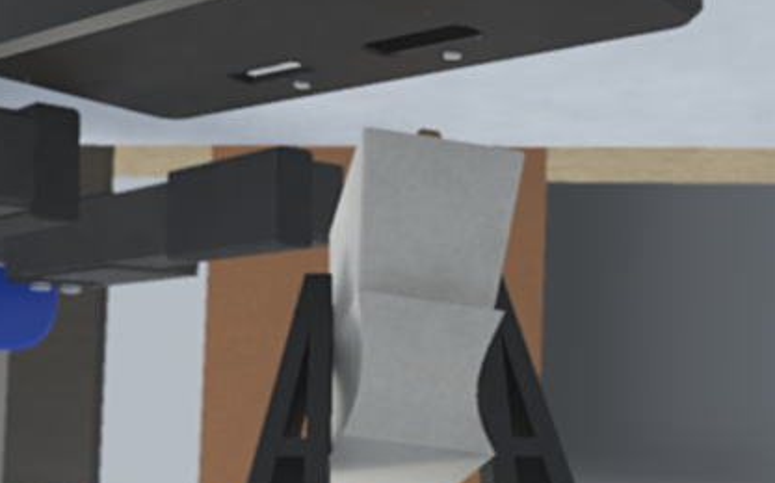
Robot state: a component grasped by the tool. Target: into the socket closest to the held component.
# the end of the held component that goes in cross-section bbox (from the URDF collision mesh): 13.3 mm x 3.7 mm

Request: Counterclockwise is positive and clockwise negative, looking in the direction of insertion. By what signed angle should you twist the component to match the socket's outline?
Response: -42°

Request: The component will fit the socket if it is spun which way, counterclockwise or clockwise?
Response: clockwise

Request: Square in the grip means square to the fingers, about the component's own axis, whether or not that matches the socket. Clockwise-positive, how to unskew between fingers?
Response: -8°

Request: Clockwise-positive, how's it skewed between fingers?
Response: +8°

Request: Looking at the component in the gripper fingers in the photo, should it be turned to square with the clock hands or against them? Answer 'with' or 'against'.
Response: against

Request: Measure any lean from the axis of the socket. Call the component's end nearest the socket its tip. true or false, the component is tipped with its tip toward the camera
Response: false

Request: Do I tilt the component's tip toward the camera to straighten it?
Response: Yes.

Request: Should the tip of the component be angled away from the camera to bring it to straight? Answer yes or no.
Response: no

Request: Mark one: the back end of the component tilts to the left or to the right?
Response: left

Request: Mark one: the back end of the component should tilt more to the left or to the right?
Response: right

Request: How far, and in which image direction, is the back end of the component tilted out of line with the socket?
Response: 3° to the left

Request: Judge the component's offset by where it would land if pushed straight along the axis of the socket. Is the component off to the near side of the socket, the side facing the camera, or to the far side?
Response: far

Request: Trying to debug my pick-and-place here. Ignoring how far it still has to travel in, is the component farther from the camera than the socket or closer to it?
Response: Farther
